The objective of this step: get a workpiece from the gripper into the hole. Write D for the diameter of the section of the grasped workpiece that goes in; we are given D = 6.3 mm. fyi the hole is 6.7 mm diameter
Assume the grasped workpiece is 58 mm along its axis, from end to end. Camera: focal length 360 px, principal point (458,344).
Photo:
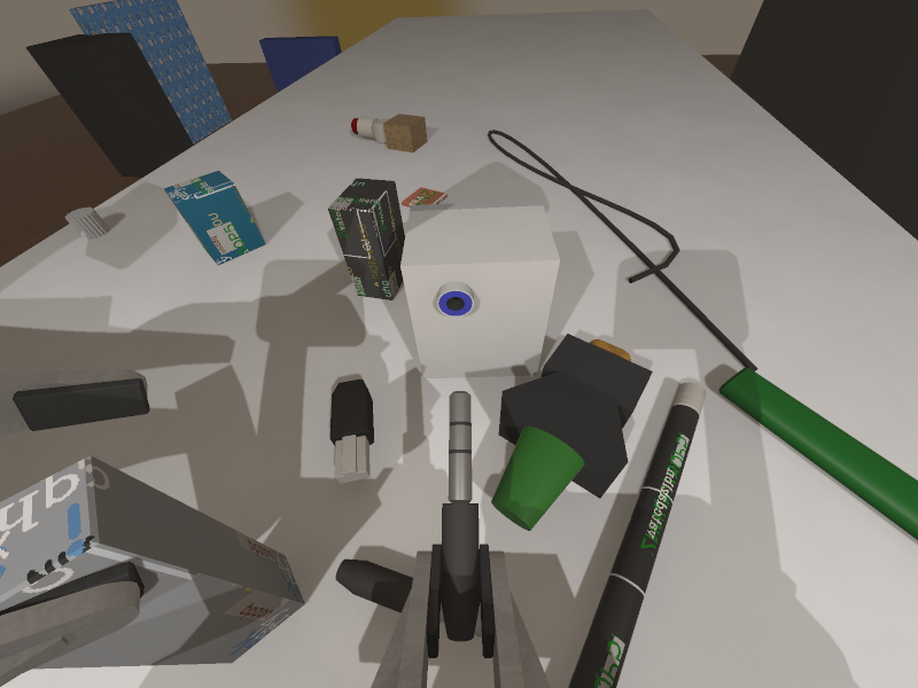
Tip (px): (460,392)
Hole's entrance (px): (455,303)
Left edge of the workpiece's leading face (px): (452,392)
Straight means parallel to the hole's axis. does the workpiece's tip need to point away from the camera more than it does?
yes
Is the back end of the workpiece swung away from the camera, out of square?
Yes
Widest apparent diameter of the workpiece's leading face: 15 px
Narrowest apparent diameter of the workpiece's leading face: 4 px
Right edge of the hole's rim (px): (464,303)
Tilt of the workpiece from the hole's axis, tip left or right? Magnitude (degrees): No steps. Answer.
0°
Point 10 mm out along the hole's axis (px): (455,323)
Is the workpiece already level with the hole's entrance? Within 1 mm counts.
No
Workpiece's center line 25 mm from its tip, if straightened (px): (460,476)
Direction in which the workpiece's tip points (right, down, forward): [0.00, -0.92, 0.38]
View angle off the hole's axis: 43°
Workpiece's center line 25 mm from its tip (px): (460,483)
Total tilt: 18°
